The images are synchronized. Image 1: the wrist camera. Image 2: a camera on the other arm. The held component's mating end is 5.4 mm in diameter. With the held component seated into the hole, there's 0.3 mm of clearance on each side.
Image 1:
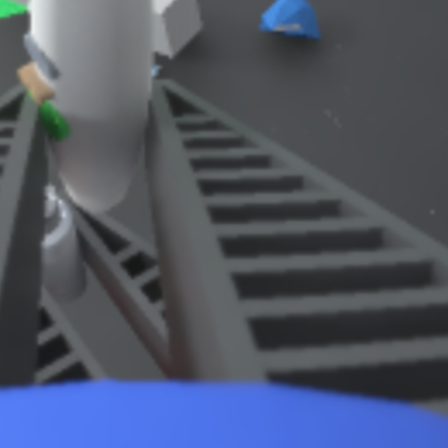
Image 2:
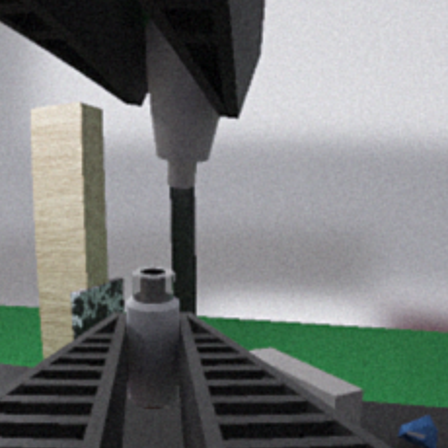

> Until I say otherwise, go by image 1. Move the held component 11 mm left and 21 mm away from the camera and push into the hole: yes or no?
No. Tilt the held component's tail end 5 deg left and 8 deg away from the camera, pivoting on its tip. Then make that move, and guide it straight in.

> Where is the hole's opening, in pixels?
(32, 199)

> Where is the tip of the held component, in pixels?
(98, 200)

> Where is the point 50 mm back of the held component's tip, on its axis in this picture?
(91, 10)

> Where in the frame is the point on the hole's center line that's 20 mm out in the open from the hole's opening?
(13, 139)

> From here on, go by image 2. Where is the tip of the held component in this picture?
(180, 185)

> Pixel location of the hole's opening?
(153, 271)

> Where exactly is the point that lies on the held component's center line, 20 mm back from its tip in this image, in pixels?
(187, 78)

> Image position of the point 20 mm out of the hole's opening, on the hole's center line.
(153, 188)

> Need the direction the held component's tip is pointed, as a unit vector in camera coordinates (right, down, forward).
[-0.04, 0.84, 0.54]

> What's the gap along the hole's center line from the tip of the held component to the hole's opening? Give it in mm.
24 mm

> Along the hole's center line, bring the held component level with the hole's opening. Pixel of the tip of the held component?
(179, 305)

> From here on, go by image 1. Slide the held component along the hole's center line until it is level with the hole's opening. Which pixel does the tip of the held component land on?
(114, 270)

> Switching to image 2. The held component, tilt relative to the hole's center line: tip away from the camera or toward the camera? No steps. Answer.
Away
